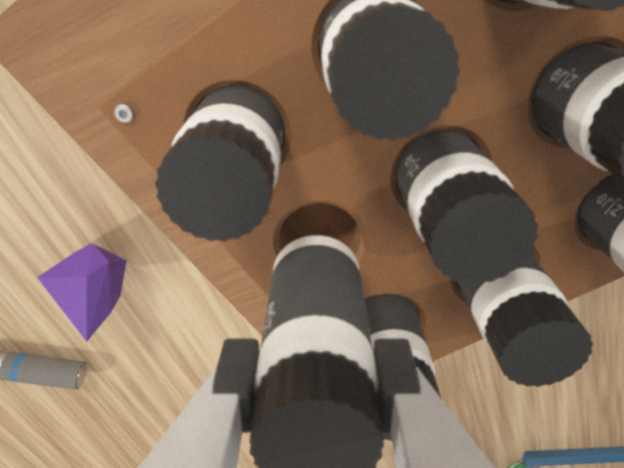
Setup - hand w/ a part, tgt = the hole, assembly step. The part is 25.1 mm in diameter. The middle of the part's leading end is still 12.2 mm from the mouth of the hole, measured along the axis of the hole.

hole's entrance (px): [319, 242]
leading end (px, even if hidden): [316, 270]
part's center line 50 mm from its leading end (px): [316, 404]
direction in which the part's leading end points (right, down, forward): [0.00, -0.44, 0.90]
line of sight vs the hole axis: 32.0 degrees
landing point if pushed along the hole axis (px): [315, 248]
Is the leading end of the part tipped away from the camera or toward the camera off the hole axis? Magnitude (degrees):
away, 3.9 degrees
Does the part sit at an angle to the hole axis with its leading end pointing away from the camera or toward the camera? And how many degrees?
away, 3.9 degrees
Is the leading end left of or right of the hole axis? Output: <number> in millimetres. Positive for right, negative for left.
-1.4
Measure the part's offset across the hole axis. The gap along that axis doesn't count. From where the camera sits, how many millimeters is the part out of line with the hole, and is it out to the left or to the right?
1.4 mm, to the left
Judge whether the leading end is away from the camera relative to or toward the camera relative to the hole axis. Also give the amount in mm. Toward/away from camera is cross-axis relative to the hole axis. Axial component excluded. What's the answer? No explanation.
away, 2.0 mm
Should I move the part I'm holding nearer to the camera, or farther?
I should move it nearer.
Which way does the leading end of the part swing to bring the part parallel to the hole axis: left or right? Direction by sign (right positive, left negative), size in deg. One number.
-0.9
